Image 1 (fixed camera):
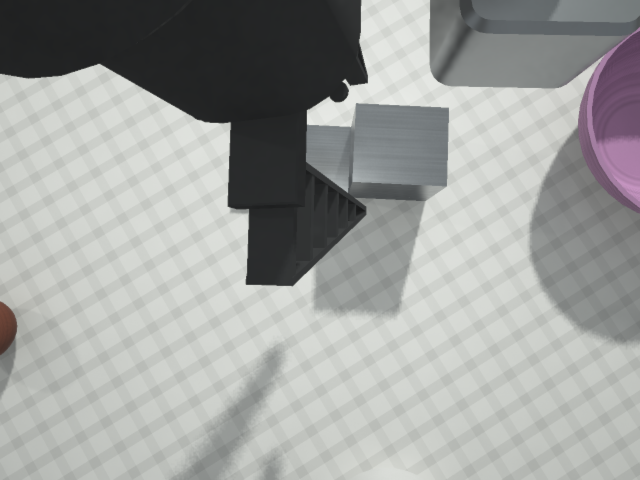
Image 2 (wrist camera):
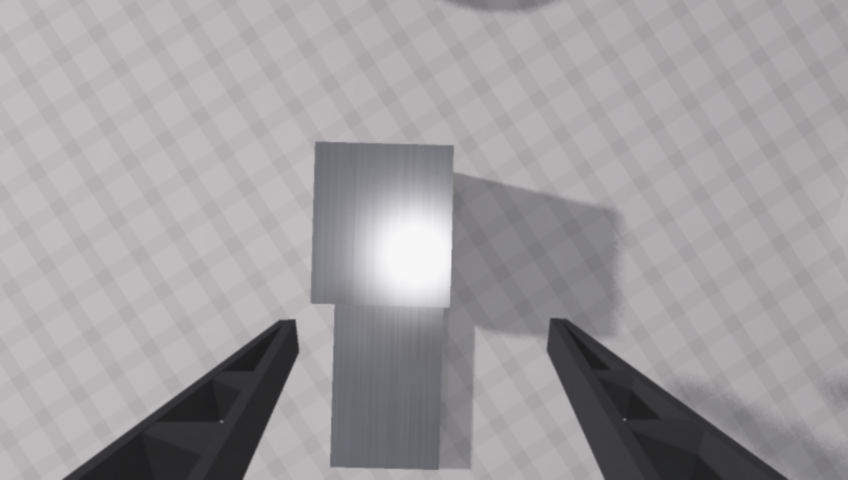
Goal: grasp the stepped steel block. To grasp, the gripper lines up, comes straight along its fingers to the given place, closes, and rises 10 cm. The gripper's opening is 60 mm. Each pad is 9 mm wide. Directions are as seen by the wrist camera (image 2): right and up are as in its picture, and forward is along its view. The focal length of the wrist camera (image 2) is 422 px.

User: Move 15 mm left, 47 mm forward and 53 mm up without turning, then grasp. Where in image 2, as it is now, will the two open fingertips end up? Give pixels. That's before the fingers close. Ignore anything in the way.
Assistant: (294, 153) and (466, 153)

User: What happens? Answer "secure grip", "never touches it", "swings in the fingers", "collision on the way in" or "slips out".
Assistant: swings in the fingers
